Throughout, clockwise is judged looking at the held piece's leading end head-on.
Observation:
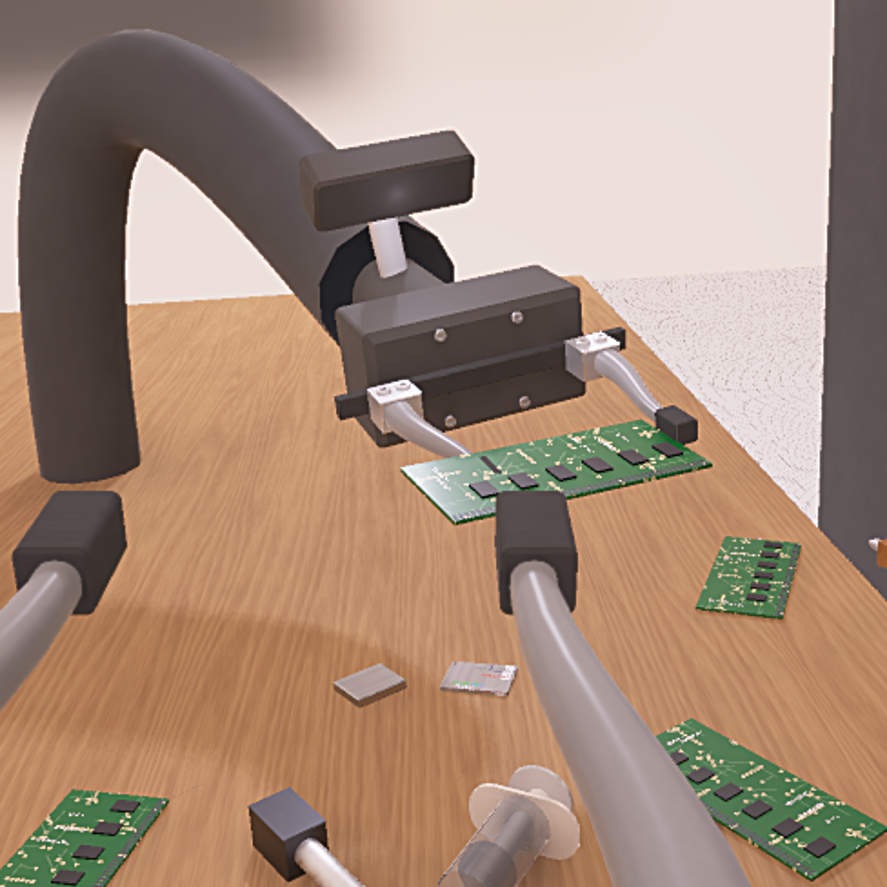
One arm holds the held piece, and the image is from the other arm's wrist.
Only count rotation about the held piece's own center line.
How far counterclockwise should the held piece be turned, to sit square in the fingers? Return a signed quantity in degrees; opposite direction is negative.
6
